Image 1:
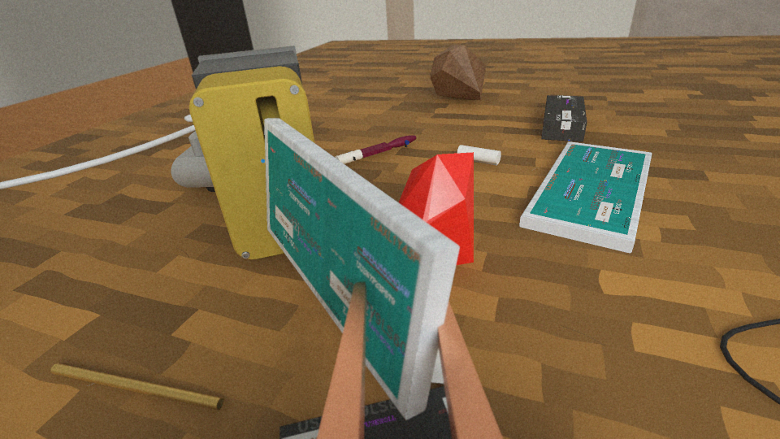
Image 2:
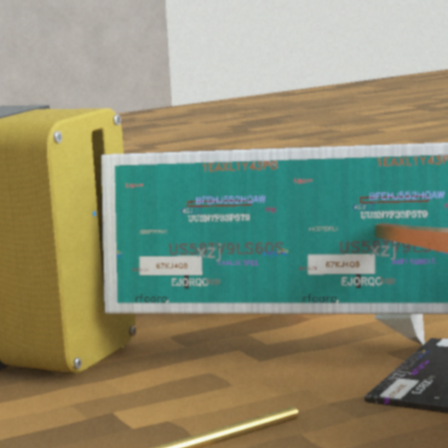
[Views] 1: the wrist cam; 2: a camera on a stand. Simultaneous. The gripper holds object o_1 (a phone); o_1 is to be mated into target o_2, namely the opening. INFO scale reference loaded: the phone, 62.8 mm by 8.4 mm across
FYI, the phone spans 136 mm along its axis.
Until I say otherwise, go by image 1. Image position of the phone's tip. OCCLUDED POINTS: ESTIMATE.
x=273, y=177
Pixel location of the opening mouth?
x=278, y=158
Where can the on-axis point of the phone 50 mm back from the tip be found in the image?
x=311, y=217
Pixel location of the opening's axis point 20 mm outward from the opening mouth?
x=280, y=173
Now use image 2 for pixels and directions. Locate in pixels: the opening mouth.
x=104, y=209
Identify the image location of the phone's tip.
x=105, y=234
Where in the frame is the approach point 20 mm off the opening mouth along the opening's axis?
x=147, y=210
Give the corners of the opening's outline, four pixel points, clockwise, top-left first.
x=91, y=131, x=103, y=127, x=115, y=283, x=104, y=289
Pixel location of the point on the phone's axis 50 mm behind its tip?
x=231, y=232
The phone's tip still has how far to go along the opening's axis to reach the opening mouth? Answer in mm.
2.8 mm
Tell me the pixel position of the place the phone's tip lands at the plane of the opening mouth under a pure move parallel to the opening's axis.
x=100, y=234
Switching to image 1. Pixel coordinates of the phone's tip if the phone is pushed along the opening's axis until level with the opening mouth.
x=273, y=175
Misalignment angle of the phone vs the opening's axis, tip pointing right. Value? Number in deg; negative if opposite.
-17
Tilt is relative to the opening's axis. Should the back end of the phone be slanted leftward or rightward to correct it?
It should be slanted leftward.
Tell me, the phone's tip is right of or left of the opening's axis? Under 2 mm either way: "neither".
Left
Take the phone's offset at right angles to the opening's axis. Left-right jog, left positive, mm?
-3.4 mm
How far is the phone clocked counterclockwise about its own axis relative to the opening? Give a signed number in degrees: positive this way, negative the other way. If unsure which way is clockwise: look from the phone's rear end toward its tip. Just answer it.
-11
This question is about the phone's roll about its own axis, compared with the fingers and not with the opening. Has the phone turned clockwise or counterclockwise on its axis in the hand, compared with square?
Clockwise
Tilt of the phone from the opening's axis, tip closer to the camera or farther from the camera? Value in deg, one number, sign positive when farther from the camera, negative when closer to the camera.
1
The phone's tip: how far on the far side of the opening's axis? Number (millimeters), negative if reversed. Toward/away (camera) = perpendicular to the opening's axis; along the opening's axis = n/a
9.6
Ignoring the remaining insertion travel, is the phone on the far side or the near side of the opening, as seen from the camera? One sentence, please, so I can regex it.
It is on the far side.
